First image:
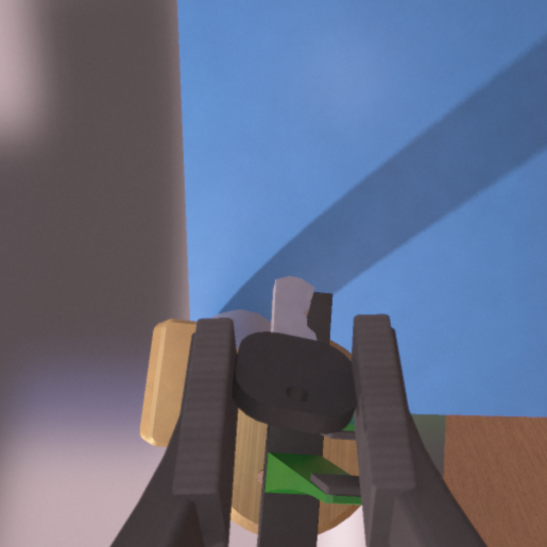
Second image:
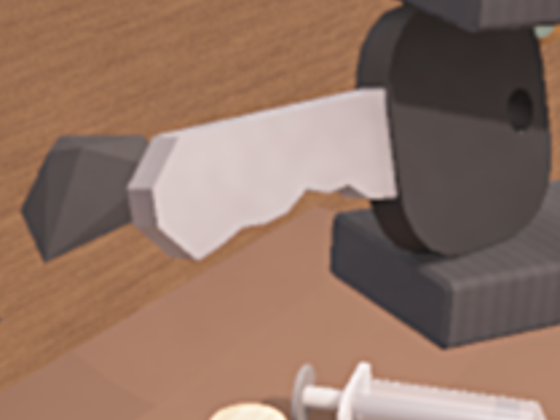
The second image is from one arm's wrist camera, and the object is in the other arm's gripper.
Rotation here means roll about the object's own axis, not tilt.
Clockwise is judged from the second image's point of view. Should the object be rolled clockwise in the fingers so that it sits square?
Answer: Yes

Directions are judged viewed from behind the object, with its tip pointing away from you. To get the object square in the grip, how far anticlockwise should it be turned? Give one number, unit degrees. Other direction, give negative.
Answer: 15

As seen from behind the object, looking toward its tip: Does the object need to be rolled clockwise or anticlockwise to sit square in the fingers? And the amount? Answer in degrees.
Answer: 15° anticlockwise

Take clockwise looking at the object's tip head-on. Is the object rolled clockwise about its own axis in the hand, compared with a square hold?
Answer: No

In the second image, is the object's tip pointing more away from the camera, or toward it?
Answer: Toward
